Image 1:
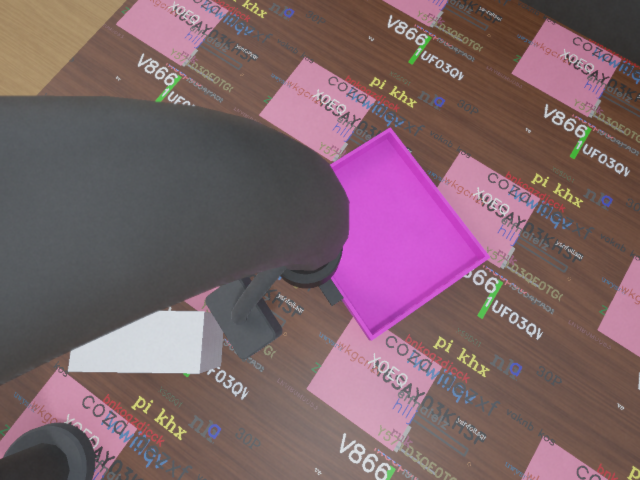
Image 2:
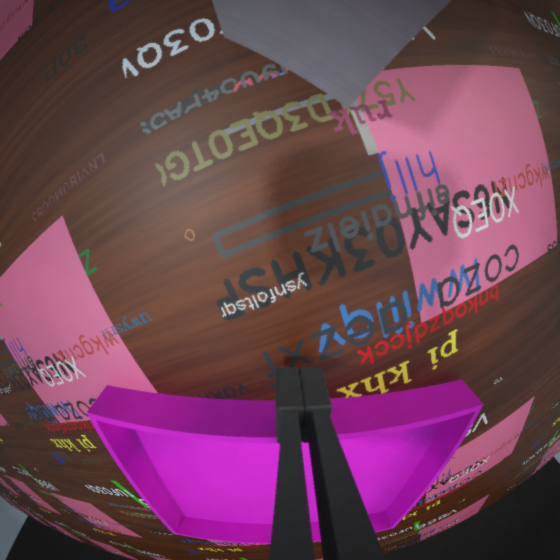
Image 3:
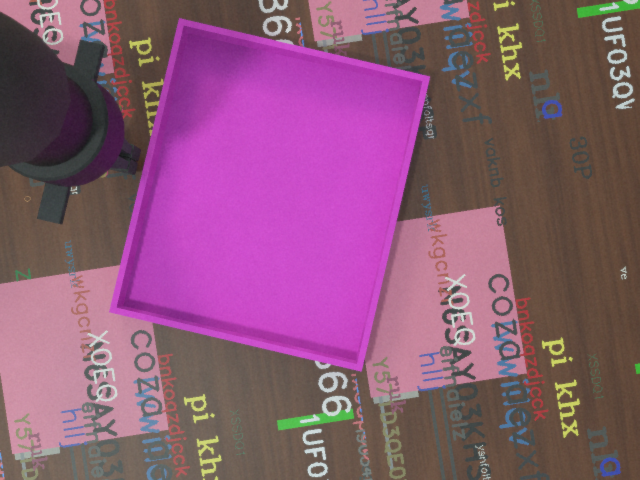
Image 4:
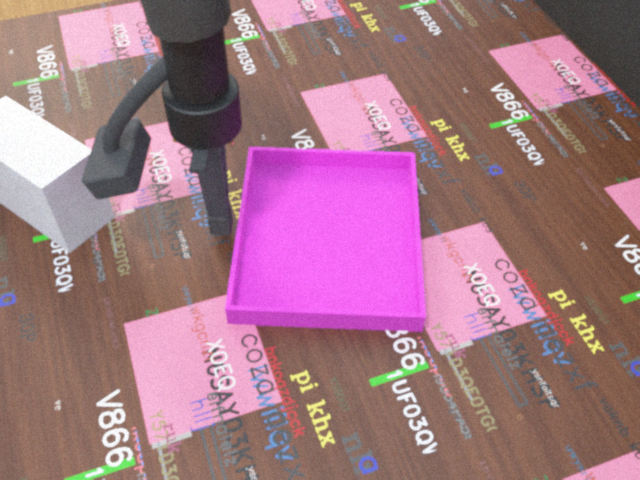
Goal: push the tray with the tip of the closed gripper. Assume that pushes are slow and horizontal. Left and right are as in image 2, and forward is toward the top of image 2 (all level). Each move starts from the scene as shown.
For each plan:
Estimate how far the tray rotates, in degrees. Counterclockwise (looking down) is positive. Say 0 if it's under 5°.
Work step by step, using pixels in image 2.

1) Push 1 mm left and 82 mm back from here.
Center of mass: [287, 490]
Path: [297, 386] to [290, 482]
Looking along the push, its line passes 1 mm left of the center of mass.
That leaves almost no lever to turn it.
Answer: 0

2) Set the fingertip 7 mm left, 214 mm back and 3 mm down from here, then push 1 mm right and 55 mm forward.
Center of mass: [287, 490]
Path: [280, 536] to [281, 519]
Looking along the push, its line passes 3 mm left of the center of mass.
That leaves almost no lever to turn it.
Answer: 0
